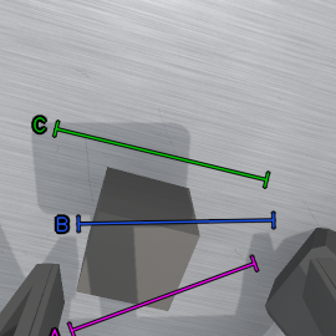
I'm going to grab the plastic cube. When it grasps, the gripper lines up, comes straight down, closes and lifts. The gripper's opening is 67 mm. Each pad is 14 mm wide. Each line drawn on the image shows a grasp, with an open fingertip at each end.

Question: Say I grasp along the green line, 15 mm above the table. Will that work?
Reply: No
